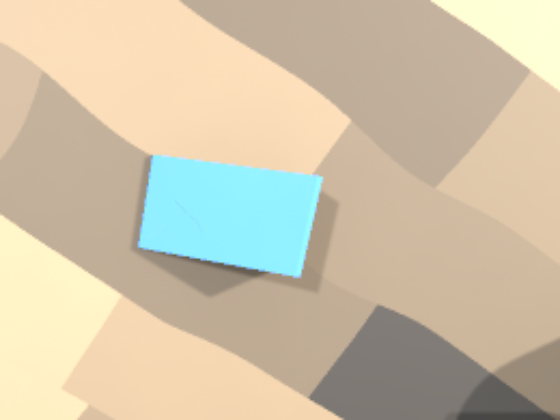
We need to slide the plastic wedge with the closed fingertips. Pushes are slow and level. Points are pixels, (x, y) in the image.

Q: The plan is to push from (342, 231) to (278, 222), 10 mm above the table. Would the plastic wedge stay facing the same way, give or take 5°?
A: Yes
